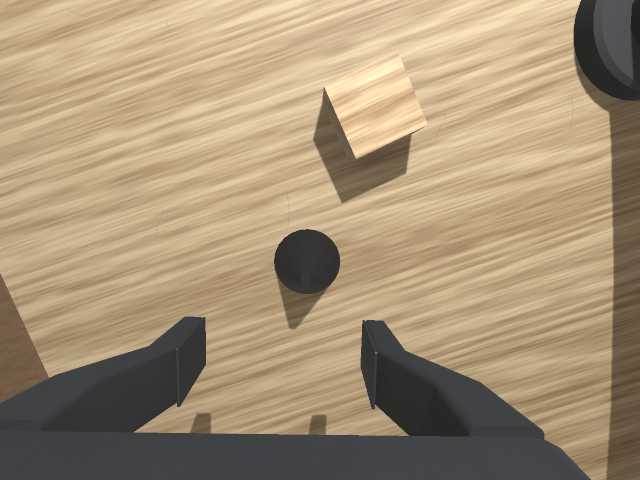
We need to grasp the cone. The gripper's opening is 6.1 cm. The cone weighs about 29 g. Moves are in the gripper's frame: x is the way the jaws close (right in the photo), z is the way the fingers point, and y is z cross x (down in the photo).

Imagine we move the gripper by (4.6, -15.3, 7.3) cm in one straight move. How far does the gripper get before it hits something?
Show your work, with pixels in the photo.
Path of the gripper's tip: (284, 342) to (384, 16)
Height above the table: 11.2 cm to 4.0 cm
Nothing is in the way.
Answer: All the way
